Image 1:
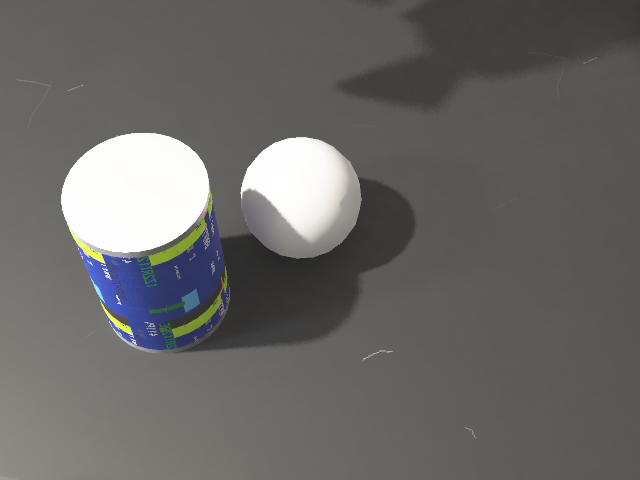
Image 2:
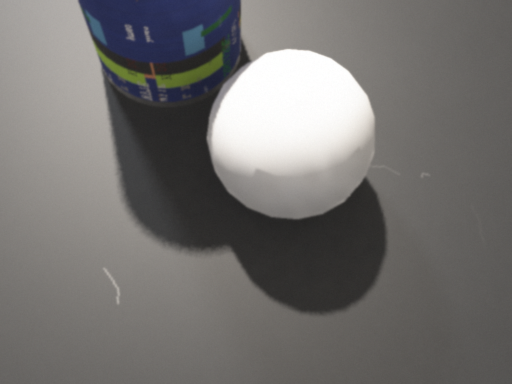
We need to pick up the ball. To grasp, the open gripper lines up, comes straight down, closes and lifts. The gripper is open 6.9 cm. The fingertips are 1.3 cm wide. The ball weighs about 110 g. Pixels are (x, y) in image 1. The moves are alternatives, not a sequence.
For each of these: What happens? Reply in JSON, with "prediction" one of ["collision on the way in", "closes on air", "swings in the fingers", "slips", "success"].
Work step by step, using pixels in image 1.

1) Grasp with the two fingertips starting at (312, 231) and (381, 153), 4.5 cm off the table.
Way in: a finger hits the ball at (302, 213).
Answer: {"prediction": "collision on the way in"}

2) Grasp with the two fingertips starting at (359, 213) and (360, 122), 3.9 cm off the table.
Way in: a finger hits the ball at (348, 201).
Answer: {"prediction": "collision on the way in"}
